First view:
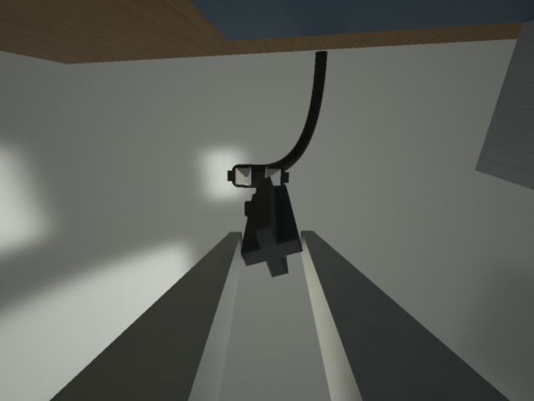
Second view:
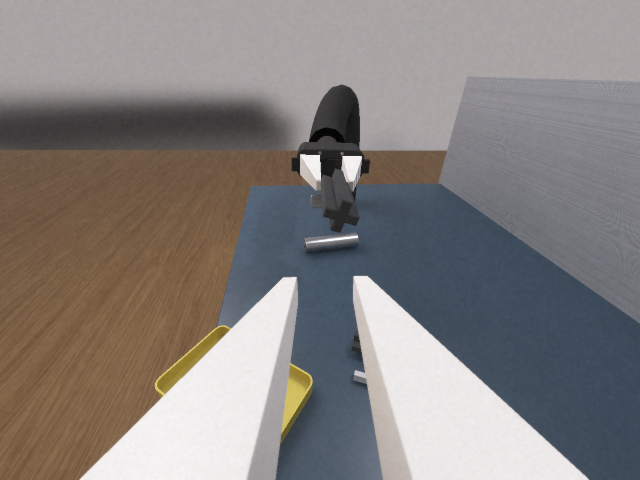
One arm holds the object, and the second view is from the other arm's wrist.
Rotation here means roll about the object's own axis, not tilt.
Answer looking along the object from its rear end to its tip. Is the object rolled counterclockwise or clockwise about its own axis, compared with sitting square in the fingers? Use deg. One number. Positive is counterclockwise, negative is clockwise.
16

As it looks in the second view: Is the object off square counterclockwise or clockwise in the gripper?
Clockwise

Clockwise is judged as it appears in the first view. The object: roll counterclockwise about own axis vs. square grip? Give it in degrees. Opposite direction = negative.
16
